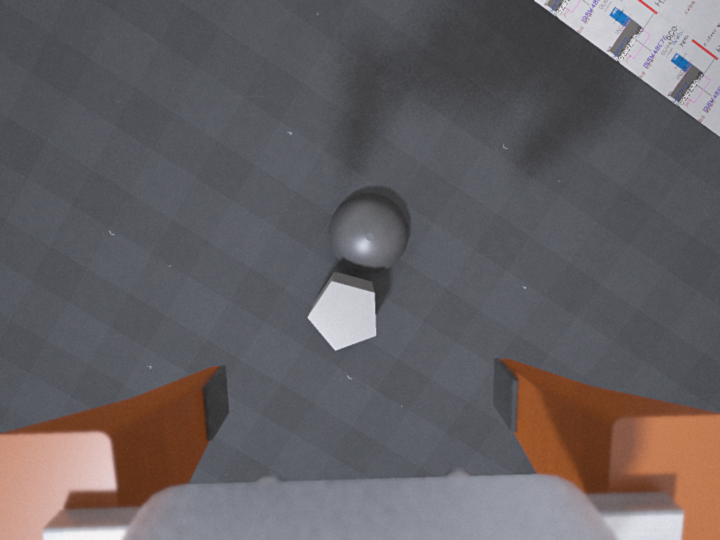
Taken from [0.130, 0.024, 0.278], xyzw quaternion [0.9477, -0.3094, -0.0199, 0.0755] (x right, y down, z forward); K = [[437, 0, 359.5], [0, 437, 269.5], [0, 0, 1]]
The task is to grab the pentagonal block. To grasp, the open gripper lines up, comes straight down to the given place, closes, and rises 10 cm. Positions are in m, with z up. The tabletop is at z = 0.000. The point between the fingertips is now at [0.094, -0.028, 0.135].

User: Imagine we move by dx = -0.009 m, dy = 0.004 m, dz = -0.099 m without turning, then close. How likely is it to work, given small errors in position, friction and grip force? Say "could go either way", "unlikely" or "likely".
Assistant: could go either way

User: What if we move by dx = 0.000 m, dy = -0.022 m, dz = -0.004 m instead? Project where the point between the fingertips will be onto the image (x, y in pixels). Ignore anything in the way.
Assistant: [397, 428]

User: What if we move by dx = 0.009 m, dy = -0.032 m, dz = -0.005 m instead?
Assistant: [430, 433]

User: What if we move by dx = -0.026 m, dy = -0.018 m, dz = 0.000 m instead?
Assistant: [332, 464]
